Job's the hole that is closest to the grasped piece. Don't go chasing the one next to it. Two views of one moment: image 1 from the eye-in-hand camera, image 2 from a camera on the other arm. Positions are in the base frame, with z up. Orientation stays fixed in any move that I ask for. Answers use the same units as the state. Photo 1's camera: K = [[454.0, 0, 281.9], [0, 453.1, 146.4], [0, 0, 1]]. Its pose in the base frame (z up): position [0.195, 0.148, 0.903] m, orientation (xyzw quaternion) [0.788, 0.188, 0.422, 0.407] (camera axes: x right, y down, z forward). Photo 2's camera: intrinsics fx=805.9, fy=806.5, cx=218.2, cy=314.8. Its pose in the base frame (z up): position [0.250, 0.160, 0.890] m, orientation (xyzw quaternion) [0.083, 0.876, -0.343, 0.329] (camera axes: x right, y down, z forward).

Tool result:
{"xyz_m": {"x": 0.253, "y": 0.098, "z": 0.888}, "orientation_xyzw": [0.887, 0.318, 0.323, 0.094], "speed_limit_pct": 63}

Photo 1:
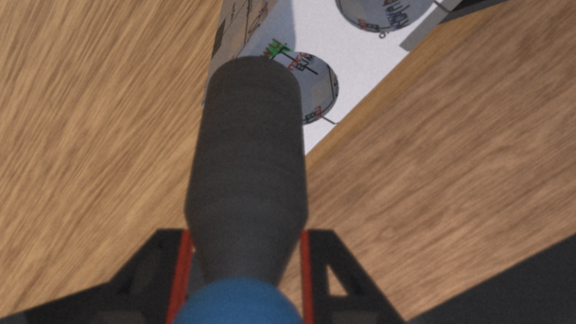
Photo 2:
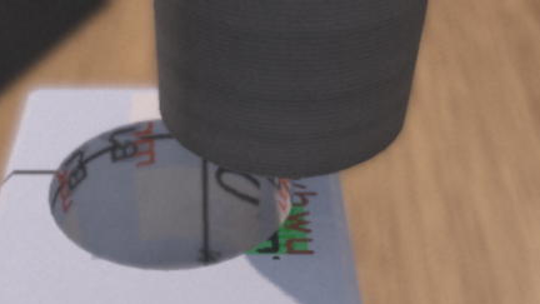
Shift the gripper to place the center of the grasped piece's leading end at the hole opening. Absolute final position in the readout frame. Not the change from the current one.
{"x": 0.264, "y": 0.101, "z": 0.889}
